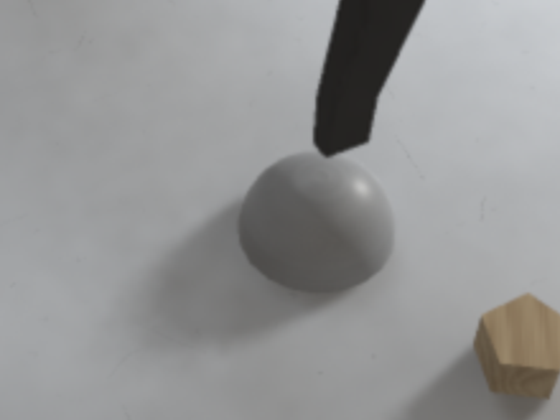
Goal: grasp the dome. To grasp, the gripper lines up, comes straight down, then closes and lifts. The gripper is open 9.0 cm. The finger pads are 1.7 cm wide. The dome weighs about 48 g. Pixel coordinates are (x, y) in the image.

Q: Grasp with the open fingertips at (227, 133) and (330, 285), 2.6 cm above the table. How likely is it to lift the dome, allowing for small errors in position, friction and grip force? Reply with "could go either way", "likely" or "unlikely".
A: unlikely
